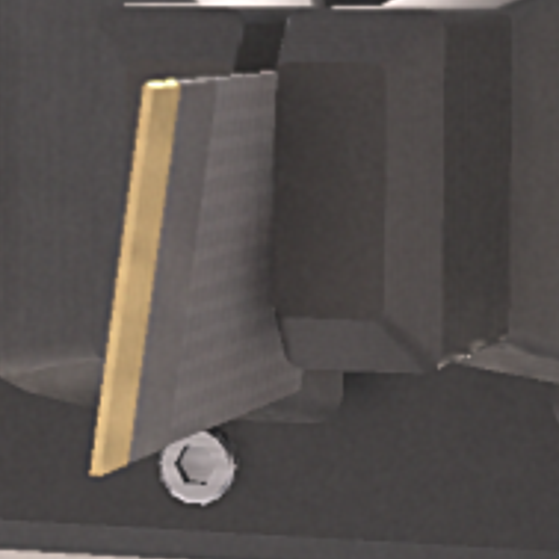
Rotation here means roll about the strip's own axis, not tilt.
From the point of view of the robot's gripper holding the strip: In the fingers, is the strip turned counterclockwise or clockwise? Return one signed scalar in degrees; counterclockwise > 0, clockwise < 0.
8
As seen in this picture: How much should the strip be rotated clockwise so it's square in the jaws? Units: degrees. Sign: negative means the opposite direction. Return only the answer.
-8
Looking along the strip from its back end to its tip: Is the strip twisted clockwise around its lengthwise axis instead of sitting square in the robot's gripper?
No
